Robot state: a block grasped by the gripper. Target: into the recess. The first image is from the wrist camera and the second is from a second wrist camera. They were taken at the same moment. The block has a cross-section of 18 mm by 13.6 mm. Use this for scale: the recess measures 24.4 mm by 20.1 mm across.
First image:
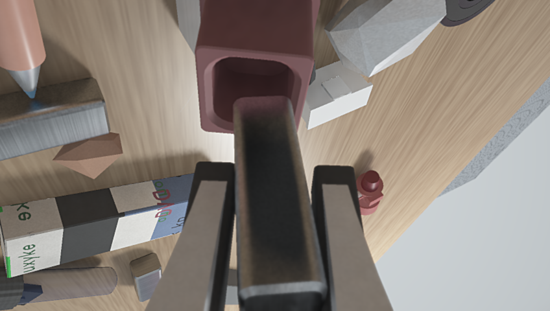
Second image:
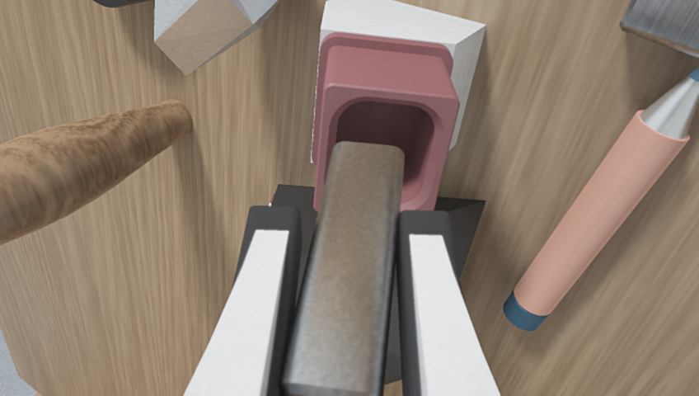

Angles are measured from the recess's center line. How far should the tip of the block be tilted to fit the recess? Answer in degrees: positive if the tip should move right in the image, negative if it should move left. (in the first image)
+6°

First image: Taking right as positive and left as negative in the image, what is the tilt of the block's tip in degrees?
-6°

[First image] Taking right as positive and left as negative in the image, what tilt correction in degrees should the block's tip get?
6°

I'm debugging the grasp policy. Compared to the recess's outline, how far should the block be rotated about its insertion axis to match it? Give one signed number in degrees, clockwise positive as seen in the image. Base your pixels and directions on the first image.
5°

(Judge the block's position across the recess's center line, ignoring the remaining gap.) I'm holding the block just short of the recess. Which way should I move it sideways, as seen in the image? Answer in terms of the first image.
Left.

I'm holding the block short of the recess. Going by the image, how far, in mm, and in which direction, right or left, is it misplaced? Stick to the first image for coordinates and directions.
3.1 mm, right

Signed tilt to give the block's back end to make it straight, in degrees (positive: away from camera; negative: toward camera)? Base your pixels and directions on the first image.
+12°

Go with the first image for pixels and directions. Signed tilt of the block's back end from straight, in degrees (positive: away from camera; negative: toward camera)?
-12°
